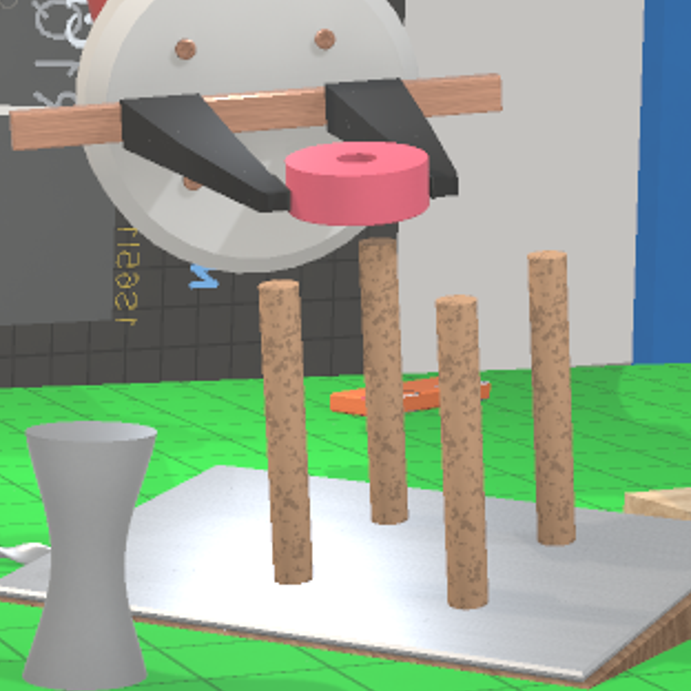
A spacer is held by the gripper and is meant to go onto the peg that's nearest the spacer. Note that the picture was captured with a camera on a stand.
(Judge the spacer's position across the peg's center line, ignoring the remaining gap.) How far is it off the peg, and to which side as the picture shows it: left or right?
3.6 mm to the left
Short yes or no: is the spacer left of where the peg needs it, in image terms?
Yes
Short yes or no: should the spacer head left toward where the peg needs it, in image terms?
No
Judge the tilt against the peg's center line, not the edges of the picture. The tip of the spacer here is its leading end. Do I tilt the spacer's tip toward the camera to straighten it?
Yes.
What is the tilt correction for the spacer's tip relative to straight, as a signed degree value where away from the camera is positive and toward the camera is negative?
-2.9°
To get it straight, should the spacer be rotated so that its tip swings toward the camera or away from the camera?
Toward the camera
